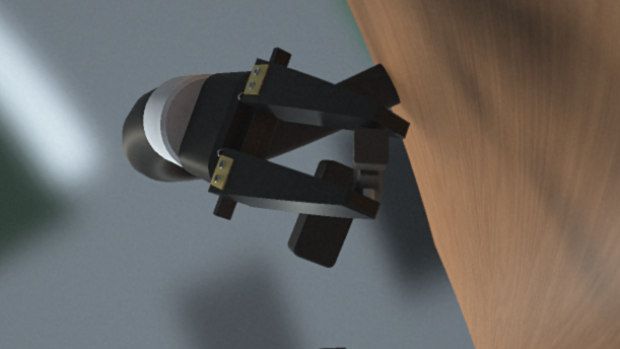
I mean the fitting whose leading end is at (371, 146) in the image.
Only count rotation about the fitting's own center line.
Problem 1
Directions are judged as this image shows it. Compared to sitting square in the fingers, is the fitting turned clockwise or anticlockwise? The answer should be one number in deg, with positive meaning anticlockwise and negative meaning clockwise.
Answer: 19

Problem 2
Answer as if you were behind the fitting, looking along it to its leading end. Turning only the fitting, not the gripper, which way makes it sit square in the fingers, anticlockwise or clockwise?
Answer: anticlockwise

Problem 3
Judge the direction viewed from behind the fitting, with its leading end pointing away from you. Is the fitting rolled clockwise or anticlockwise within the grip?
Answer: clockwise

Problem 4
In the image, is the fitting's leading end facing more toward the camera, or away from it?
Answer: toward
